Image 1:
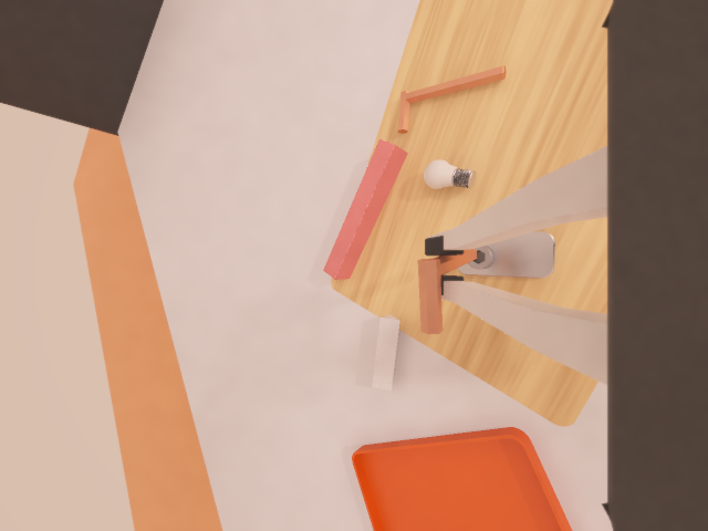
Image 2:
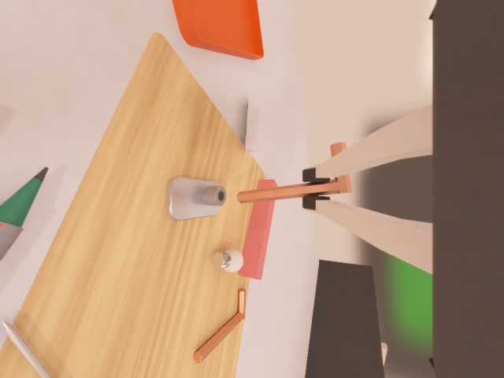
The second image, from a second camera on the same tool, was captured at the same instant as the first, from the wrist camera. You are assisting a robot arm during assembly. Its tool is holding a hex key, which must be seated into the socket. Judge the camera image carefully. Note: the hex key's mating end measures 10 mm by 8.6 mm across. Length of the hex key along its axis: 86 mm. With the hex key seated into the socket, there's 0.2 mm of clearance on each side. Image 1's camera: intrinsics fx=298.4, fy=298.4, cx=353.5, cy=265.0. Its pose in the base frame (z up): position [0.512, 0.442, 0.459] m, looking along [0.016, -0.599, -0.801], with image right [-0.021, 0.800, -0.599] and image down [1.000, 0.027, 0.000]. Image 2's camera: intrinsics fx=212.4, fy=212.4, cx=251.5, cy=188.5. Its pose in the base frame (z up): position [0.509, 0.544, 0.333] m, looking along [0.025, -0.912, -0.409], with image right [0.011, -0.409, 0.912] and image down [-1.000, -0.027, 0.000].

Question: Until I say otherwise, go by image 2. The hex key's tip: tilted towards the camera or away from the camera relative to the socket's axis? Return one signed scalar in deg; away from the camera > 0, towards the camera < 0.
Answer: 3

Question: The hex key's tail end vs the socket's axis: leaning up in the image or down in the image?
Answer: up

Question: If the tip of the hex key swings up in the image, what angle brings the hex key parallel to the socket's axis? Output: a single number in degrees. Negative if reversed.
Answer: 7

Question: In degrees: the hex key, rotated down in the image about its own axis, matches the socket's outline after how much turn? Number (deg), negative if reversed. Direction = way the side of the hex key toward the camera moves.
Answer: -2

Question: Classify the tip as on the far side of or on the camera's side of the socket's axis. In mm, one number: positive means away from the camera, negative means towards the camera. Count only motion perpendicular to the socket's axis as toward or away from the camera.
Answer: 0.9
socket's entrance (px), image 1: (478, 257)
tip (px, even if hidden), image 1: (470, 254)
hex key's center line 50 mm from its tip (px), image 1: (449, 262)
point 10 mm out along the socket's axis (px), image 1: (474, 256)
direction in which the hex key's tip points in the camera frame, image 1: [0.55, -0.12, 0.83]
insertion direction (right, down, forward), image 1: [0.60, 0.00, 0.80]
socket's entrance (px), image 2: (221, 195)
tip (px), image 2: (239, 197)
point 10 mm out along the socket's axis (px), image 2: (231, 196)
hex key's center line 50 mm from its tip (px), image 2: (297, 190)
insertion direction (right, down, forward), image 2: [-0.91, 0.00, 0.41]
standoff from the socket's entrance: 17.6 mm
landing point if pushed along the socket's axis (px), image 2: (221, 197)
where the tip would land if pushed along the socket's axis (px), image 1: (477, 255)
